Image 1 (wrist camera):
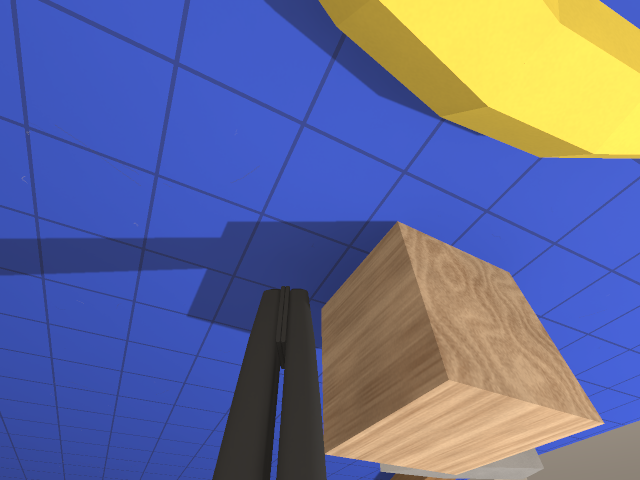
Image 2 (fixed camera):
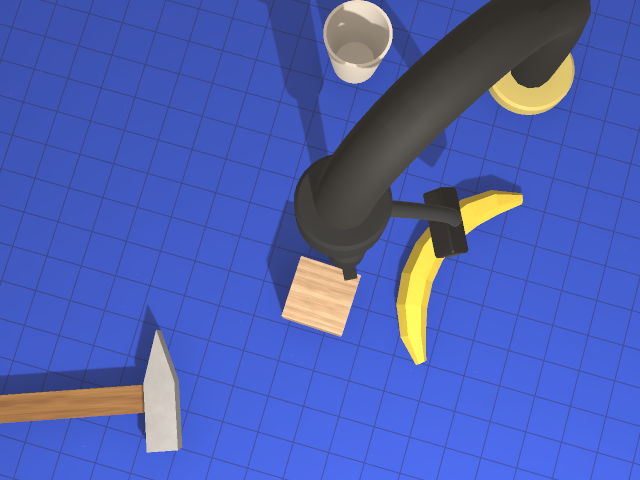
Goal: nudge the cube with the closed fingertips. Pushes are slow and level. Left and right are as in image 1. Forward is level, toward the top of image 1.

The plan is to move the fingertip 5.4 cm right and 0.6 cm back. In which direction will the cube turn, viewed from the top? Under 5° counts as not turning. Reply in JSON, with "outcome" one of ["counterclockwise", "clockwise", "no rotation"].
{"outcome": "clockwise"}
